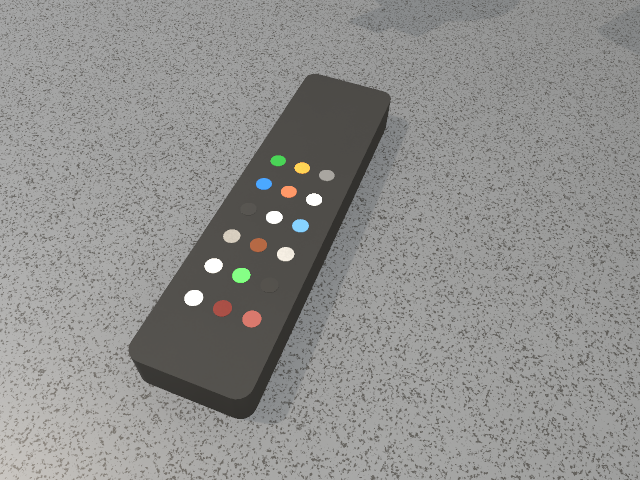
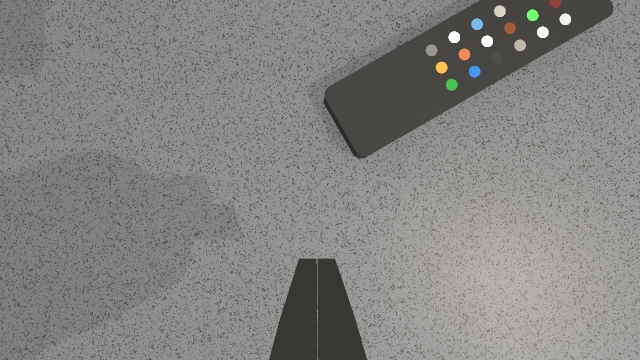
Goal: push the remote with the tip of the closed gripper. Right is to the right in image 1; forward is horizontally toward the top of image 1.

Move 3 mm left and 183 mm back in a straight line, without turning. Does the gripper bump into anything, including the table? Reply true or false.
false
